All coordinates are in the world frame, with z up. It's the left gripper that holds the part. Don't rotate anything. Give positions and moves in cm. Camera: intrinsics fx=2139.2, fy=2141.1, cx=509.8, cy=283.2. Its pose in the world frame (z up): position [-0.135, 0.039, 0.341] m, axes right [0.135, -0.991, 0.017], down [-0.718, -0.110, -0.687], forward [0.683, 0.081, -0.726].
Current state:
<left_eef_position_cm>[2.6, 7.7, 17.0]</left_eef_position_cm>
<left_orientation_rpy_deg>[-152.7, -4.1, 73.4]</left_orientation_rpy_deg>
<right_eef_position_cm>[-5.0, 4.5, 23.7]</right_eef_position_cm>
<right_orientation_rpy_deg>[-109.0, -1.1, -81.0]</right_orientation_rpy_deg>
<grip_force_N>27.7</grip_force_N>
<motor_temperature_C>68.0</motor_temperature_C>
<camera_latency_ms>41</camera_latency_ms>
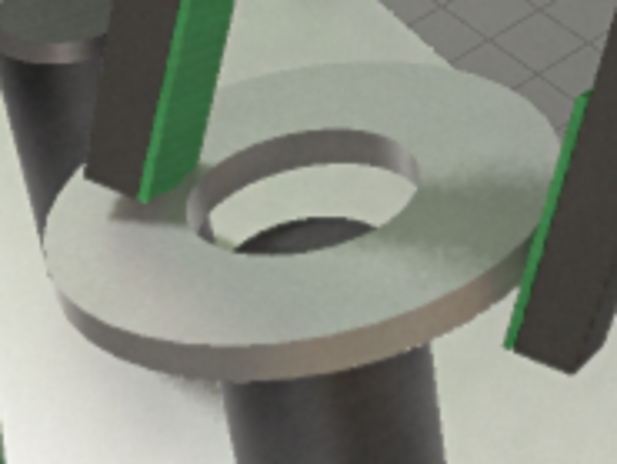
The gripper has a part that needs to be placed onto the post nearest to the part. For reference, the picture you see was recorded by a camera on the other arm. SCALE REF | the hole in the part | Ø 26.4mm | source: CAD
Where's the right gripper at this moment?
[-5.0, 4.5, 23.7]

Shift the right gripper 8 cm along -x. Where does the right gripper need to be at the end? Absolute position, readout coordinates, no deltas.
[-13.0, 4.5, 23.7]

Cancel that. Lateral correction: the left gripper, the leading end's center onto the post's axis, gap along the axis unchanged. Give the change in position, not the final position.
[-0.3, 0.0, 0.0]
